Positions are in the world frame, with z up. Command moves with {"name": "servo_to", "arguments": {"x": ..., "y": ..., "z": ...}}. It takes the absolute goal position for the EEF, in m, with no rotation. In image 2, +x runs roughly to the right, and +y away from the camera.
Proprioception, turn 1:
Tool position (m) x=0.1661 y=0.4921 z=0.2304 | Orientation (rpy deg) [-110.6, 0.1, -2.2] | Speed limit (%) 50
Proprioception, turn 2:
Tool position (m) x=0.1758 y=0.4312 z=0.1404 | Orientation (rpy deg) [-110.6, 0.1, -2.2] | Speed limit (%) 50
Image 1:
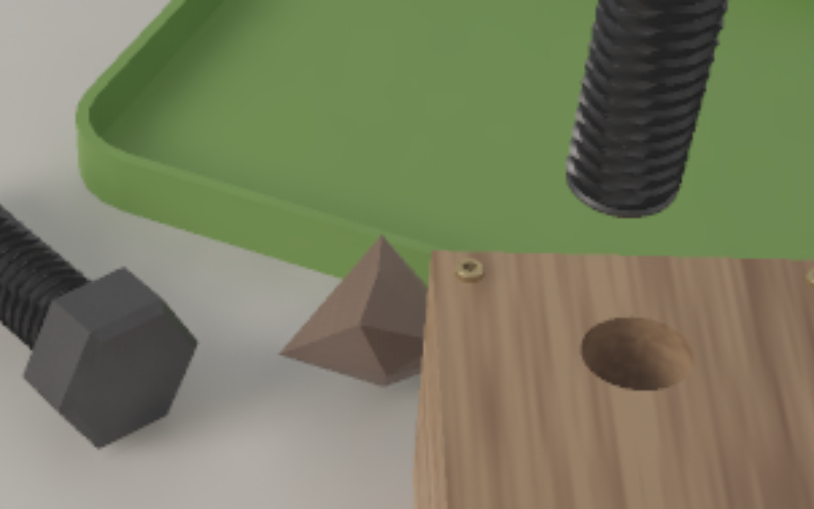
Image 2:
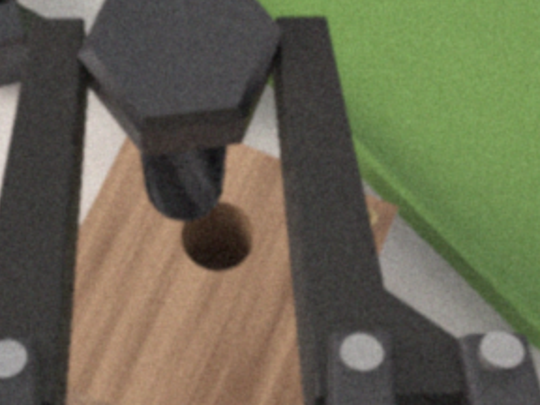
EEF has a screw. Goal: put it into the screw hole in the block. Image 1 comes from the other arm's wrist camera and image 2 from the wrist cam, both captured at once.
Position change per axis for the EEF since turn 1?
x=0.0097 y=-0.0609 z=-0.0900

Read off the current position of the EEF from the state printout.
x=0.1758 y=0.4312 z=0.1404

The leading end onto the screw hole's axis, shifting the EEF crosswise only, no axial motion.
{"name": "servo_to", "arguments": {"x": 0.1832, "y": 0.4304, "z": 0.1404}}
